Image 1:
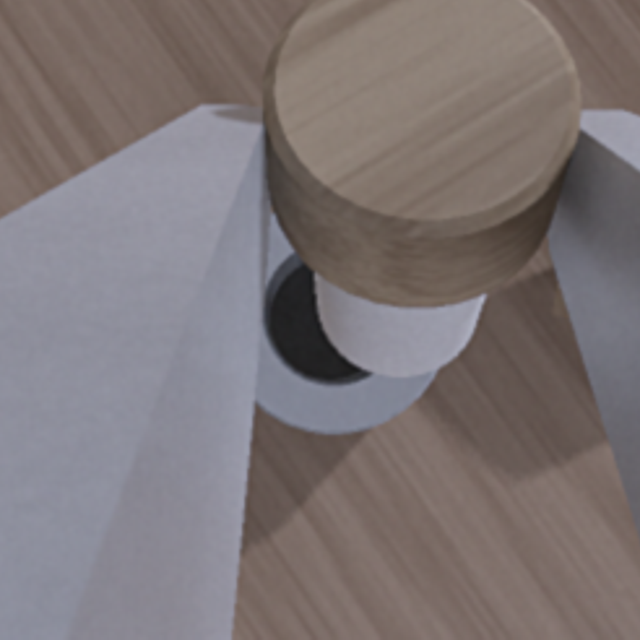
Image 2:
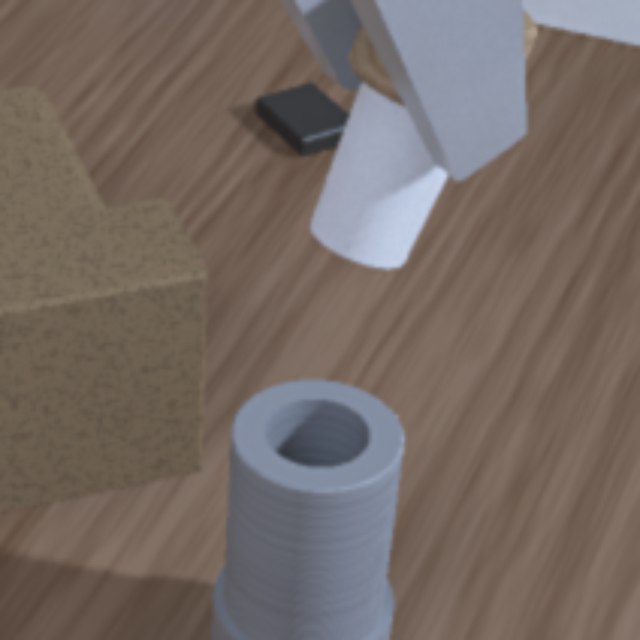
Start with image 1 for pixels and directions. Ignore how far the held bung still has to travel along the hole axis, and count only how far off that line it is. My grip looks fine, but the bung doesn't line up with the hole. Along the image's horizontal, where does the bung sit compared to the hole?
To the right of it.
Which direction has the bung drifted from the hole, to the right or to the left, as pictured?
It has drifted to the right.
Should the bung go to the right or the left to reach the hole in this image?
The left
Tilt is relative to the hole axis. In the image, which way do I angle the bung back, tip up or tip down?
Tip up
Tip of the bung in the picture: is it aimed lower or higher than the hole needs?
lower
